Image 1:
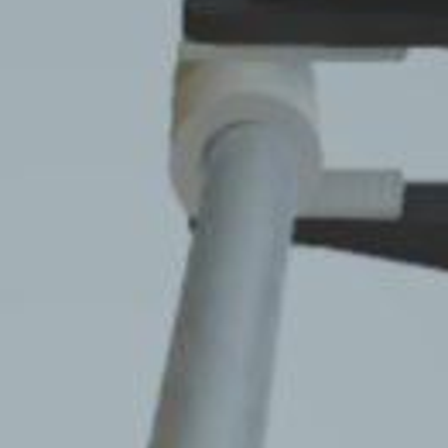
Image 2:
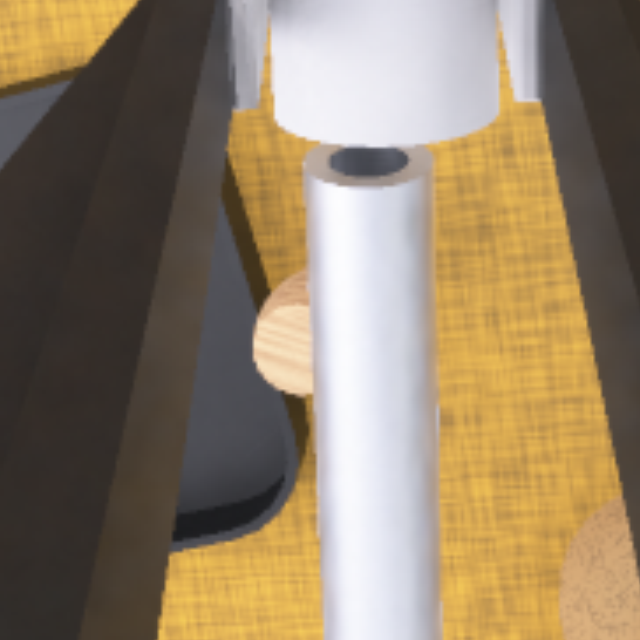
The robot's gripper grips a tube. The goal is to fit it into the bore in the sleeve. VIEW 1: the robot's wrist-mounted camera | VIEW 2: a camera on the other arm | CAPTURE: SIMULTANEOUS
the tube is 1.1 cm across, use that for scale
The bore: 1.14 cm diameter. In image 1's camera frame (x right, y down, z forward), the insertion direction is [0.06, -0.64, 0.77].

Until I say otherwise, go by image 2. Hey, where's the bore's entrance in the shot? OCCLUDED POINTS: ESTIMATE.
[386, 110]
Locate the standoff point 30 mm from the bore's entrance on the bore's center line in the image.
[396, 436]
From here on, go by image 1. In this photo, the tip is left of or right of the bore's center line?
Right
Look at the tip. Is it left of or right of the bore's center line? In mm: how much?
Right, 0.9 mm
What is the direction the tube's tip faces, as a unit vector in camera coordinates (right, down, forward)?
[0.15, -0.63, 0.76]
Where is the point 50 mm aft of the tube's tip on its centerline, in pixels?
[215, 394]
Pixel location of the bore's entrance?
[245, 165]
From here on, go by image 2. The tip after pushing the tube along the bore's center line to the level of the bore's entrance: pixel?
[367, 114]
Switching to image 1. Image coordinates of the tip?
[253, 167]
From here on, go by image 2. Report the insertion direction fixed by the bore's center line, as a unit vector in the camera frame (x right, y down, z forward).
[-0.04, -0.97, -0.24]
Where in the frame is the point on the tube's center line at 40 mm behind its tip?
[380, 562]
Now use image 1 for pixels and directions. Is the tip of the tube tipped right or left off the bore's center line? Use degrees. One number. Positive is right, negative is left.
5
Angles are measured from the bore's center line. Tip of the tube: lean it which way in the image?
Left
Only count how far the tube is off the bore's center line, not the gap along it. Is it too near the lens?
Yes
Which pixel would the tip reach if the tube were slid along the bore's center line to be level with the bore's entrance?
[252, 152]
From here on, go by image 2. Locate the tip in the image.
[368, 160]
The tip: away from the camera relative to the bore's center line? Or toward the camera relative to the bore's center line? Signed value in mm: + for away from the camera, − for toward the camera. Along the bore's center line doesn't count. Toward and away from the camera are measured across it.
-0.9
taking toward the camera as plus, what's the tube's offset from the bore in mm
+0.9 mm
